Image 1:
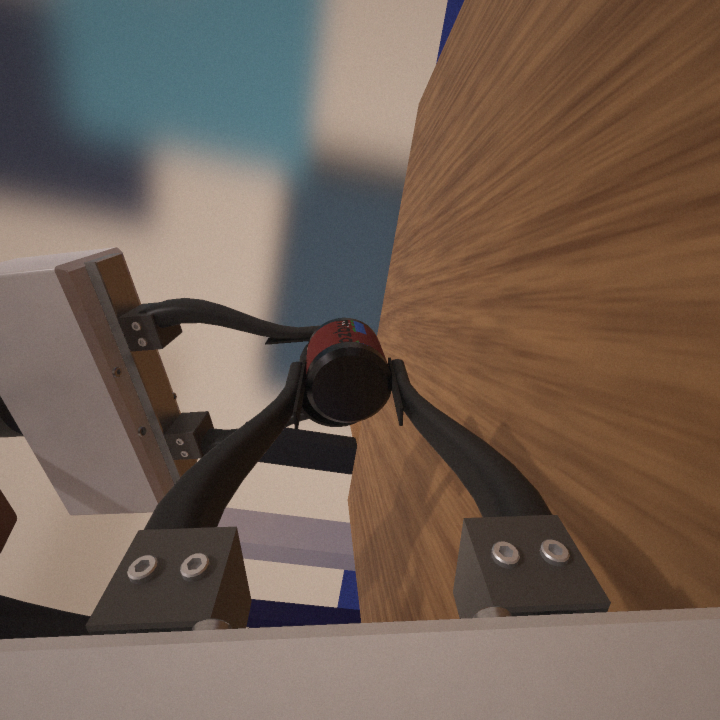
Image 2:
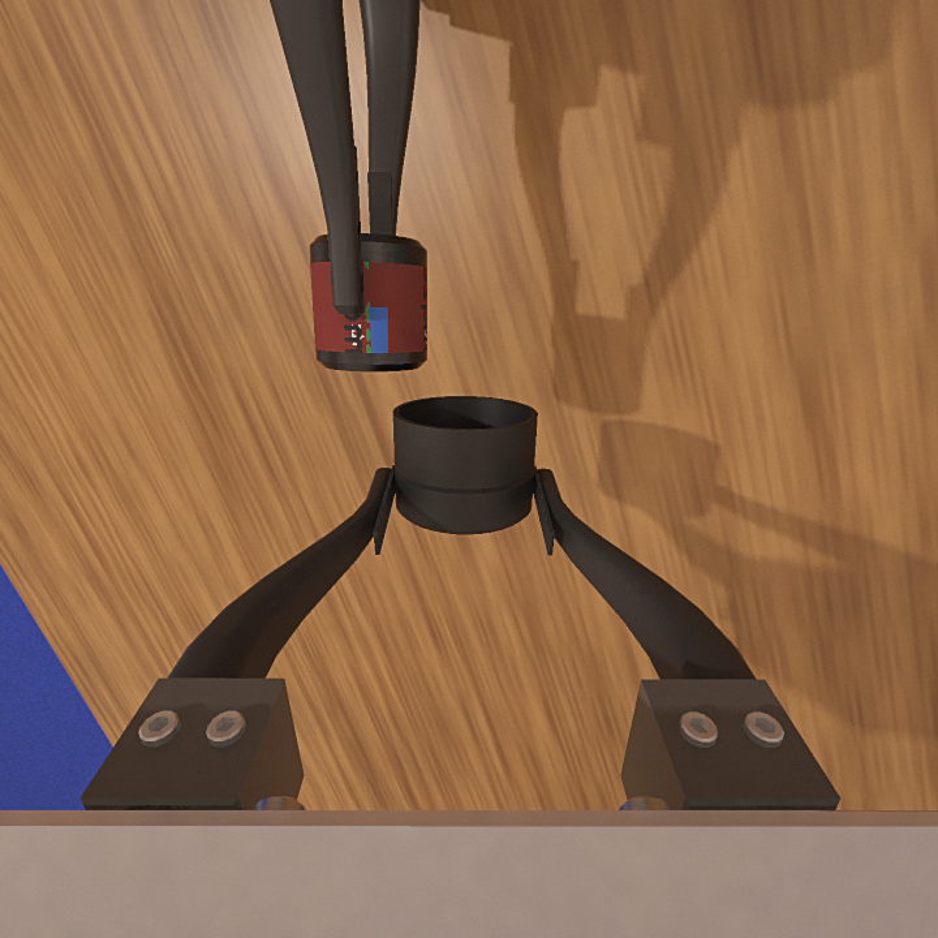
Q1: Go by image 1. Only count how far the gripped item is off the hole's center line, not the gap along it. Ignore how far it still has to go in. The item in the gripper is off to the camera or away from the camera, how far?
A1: To the camera, 25.9 mm.
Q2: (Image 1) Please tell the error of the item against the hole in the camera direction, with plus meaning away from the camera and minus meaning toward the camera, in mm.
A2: -25.9 mm
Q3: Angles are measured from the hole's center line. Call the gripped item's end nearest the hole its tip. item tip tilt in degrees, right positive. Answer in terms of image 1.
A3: -3
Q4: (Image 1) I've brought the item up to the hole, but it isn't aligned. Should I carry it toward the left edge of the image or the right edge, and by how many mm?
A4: The left edge, 3.2 mm
